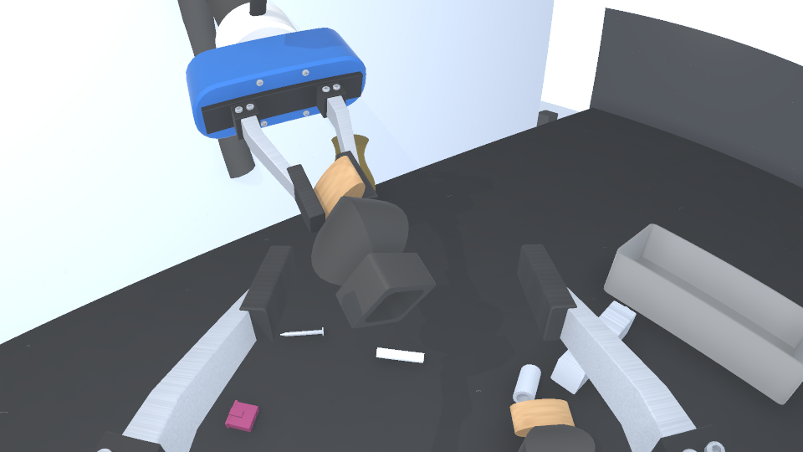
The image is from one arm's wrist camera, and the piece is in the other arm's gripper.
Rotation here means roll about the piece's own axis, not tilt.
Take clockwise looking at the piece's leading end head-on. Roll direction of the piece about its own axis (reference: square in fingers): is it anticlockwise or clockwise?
clockwise
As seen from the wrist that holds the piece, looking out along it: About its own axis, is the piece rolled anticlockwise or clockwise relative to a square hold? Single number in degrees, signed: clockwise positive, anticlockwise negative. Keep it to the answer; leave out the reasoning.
-30
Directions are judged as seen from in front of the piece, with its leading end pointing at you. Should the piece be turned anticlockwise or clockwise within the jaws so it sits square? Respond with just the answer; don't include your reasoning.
anticlockwise
